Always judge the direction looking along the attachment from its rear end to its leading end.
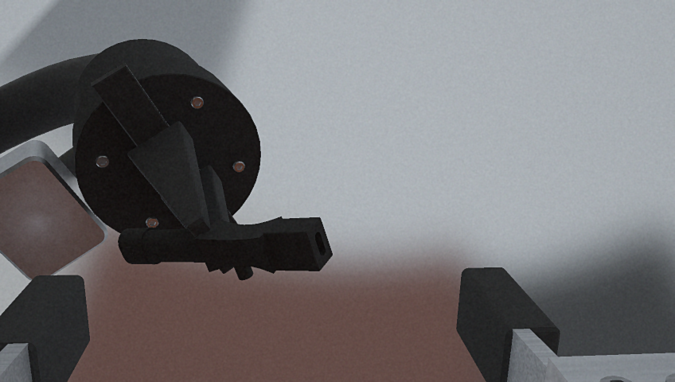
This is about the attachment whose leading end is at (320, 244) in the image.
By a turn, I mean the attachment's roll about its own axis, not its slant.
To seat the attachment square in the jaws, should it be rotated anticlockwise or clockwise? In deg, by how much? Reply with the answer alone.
16° clockwise
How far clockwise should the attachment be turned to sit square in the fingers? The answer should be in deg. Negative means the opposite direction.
16
